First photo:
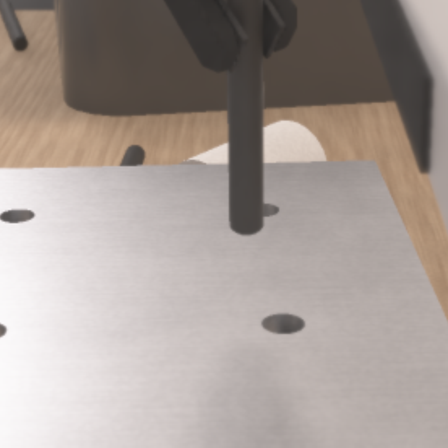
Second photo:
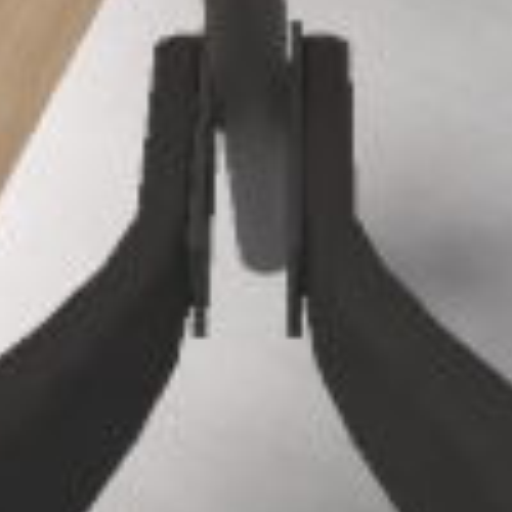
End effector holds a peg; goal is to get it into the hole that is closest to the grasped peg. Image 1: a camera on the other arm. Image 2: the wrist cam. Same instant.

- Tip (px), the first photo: (246,227)
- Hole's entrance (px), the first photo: (283,323)
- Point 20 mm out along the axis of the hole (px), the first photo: (282,176)
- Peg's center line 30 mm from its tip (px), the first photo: (244,38)
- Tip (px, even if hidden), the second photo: (266,250)
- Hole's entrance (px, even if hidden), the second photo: (287,157)
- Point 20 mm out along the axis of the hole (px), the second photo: (239,128)
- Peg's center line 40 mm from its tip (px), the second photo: (247,39)
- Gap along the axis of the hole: 10 mm
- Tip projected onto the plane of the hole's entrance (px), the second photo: (289,256)
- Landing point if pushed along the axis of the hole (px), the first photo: (247,299)

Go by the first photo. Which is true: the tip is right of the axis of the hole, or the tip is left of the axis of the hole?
Left

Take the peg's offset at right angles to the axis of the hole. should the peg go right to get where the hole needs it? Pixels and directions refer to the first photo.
yes

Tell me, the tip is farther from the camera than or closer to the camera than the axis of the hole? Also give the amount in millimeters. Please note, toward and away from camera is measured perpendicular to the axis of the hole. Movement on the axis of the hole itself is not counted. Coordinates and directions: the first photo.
Farther, 7 mm

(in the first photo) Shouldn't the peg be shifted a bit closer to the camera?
Yes

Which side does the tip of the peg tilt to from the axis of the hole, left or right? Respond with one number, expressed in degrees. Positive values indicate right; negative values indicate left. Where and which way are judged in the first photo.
0

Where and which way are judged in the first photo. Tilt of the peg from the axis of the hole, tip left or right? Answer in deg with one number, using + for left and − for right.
0

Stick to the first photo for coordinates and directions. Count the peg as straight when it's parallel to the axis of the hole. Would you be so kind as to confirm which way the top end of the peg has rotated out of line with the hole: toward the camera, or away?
Toward

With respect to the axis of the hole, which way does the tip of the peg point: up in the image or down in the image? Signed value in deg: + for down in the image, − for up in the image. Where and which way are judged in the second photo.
15

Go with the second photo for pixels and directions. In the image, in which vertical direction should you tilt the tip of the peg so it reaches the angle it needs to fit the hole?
Up
